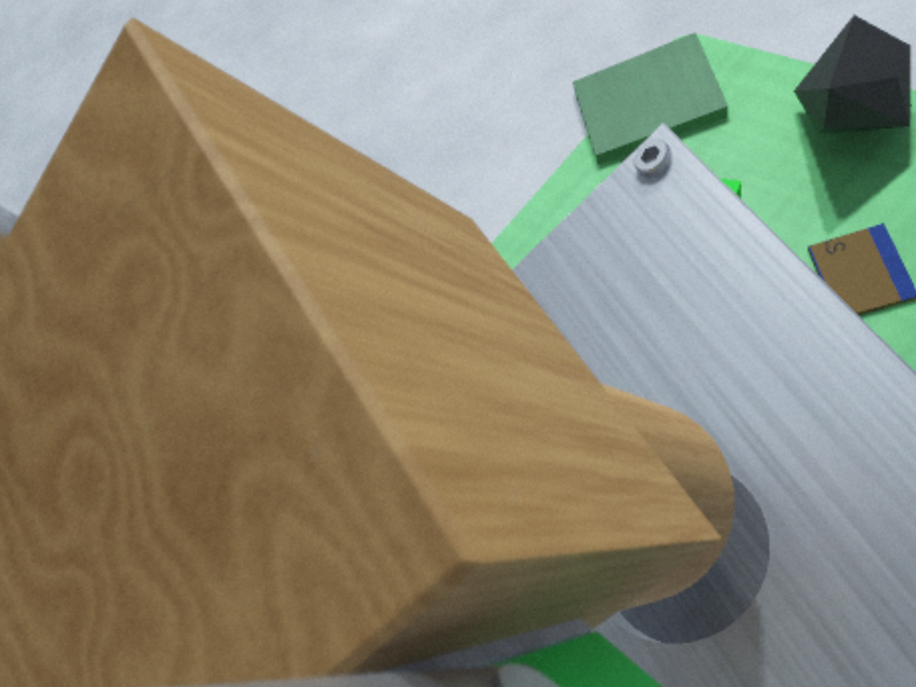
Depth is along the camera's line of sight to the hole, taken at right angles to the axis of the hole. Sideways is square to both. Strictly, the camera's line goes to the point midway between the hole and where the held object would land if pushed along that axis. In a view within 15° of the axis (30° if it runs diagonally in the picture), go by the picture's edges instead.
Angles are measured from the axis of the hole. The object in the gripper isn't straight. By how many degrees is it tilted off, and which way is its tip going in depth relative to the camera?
7.9°, tip away from the camera

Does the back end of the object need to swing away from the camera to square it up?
Yes

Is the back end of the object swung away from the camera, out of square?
No

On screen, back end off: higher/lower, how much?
Lower, 8.7°

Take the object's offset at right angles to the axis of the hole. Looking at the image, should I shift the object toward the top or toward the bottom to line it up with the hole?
Shift it toward the bottom of the image.

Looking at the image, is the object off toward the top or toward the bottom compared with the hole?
It's off toward the top of the image.

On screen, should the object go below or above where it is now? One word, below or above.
below

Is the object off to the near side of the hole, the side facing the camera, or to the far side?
far
